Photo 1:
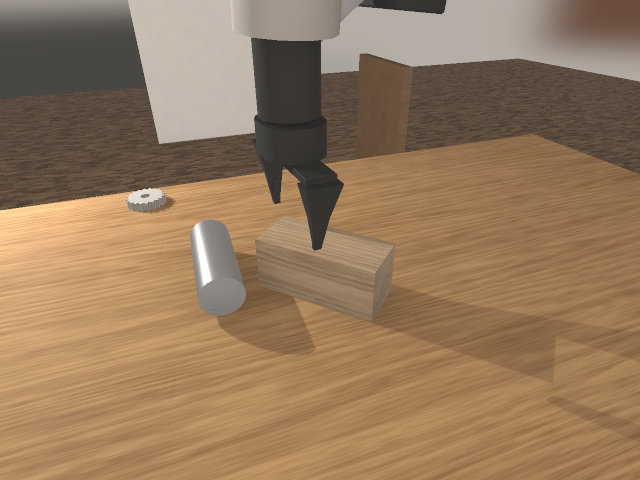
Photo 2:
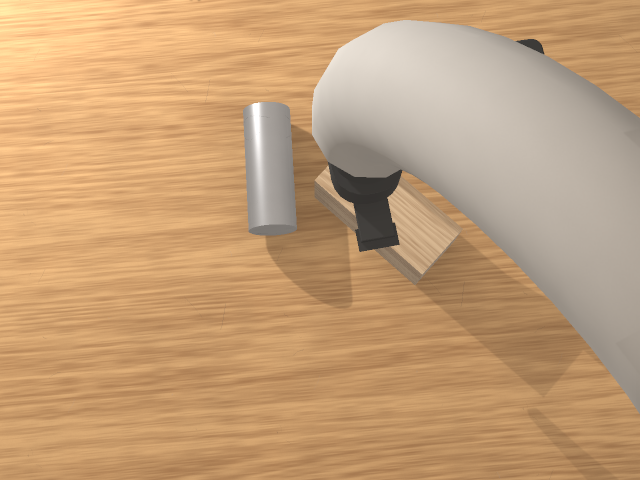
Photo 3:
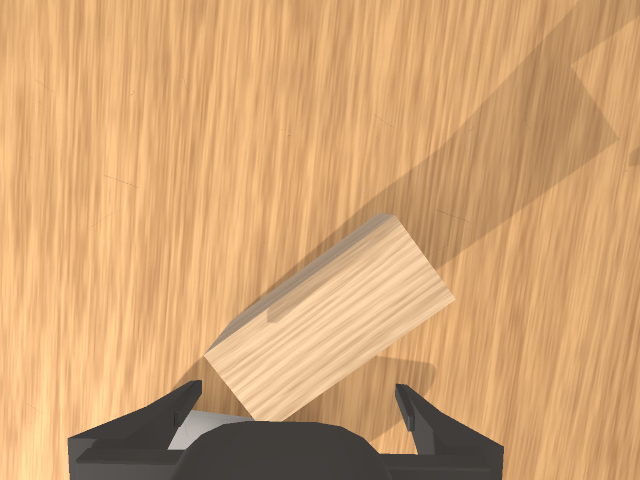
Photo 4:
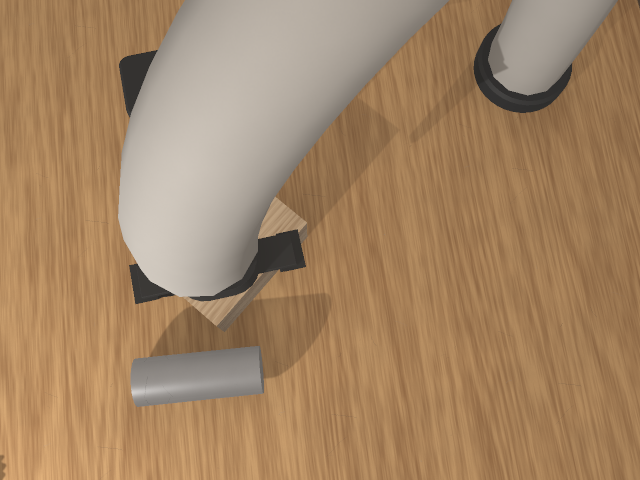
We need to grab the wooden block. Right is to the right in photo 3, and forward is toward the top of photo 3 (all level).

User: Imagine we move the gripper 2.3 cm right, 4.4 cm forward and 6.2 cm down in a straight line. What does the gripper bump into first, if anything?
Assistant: The wooden block
